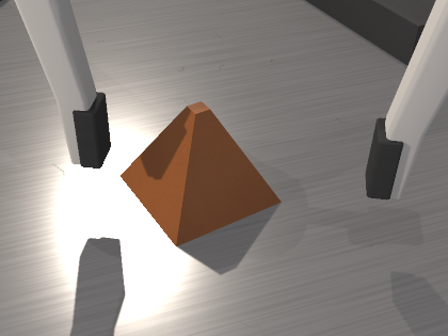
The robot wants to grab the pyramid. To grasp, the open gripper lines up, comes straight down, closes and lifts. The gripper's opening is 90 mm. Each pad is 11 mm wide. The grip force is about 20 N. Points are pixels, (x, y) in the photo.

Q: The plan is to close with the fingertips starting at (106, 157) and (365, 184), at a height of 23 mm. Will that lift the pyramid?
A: No
